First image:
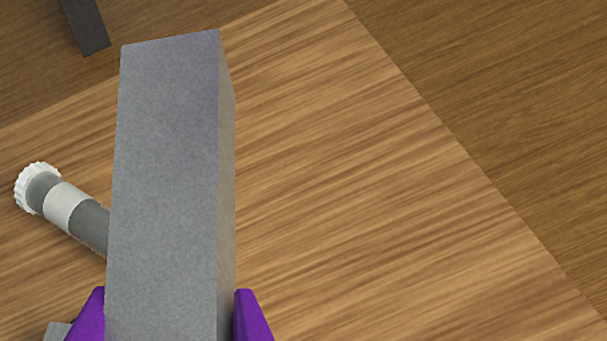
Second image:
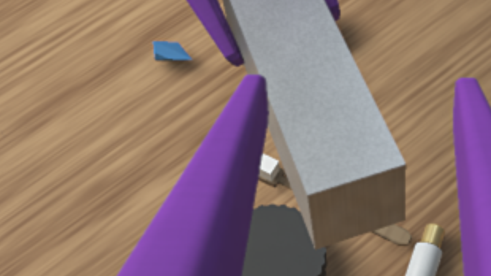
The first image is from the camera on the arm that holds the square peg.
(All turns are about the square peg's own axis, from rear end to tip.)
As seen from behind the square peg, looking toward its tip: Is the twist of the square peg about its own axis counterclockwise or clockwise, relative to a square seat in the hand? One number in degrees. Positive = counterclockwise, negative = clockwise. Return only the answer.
13
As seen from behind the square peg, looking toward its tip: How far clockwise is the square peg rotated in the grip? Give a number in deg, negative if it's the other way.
-13
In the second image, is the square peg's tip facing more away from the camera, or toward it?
Toward
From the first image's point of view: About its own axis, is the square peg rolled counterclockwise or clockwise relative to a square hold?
Counterclockwise
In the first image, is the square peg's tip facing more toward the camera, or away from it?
Away
